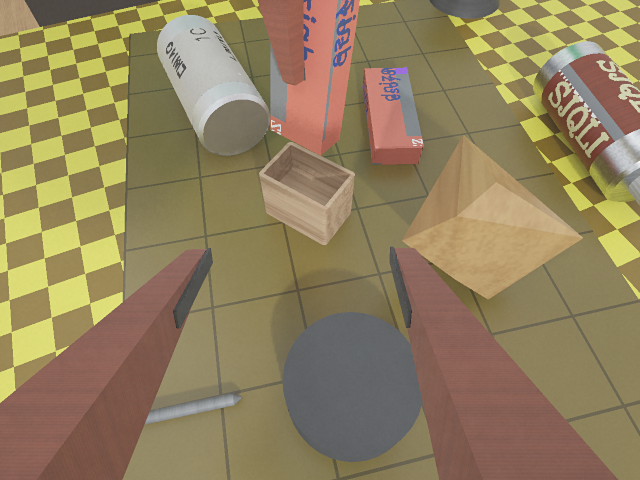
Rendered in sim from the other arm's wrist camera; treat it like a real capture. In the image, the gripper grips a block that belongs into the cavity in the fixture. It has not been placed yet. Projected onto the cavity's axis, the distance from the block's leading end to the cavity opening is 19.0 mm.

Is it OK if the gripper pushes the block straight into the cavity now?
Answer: Not yet. Swing the block's tail end 5.3 degrees left and 7.8 degrees toward the camera, pivoting on its tip. Move the block 5 mm toward the camera. Then guide it straight in.

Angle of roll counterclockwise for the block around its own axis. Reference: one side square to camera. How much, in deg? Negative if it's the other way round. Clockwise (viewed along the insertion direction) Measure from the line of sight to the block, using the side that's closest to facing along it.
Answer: -34.0
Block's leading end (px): [304, 136]
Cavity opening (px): [306, 173]
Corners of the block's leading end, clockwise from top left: [273, 131], [291, 118], [336, 141], [319, 155]
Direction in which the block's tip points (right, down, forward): [-0.09, 0.65, 0.76]
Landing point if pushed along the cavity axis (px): [306, 166]
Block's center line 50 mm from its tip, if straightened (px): [300, 23]
